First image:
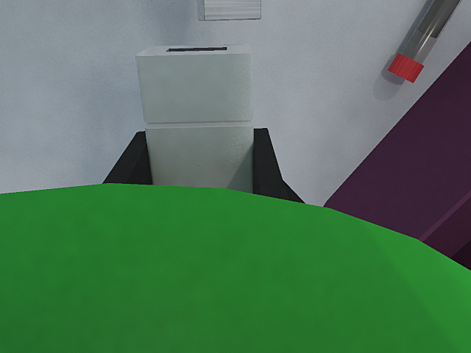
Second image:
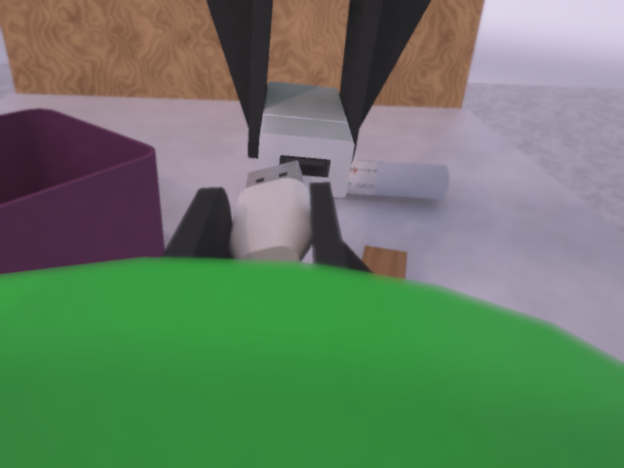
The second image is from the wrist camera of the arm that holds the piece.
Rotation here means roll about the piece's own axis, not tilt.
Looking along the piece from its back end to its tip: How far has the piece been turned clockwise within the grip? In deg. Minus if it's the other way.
-12
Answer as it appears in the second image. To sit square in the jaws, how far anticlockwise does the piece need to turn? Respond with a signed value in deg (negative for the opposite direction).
-12
